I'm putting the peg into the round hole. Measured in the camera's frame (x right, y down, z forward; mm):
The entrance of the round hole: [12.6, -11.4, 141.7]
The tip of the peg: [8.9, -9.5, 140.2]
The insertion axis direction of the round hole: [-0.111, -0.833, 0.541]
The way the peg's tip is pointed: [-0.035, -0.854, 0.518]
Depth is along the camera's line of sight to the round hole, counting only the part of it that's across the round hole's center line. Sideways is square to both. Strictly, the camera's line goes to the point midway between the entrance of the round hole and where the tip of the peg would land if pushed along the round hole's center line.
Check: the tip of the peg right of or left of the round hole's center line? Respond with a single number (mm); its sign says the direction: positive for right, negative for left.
-4

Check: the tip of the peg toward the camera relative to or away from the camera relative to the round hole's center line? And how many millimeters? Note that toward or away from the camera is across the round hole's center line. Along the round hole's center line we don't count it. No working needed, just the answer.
toward, 1 mm

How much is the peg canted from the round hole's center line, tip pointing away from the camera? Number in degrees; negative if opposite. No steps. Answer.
-1

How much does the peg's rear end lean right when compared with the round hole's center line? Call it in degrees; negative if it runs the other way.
-5
